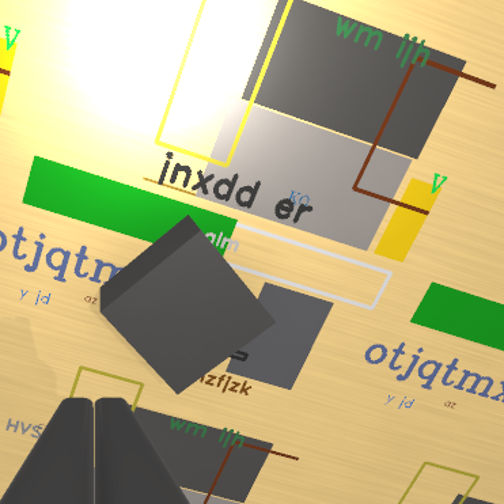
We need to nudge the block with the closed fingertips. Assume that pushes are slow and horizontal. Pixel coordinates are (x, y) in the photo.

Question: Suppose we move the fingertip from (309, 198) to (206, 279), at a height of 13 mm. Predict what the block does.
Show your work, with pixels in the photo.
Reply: In the photo, it goes mostly left.
The center of mass is at (182, 304). Projected to the push's height, it's at (181, 300).
The push's line passes through the center of mass.
Pushing left, through the center of mass, slides it with almost no turn.
Answer: It slides along with almost no turn.
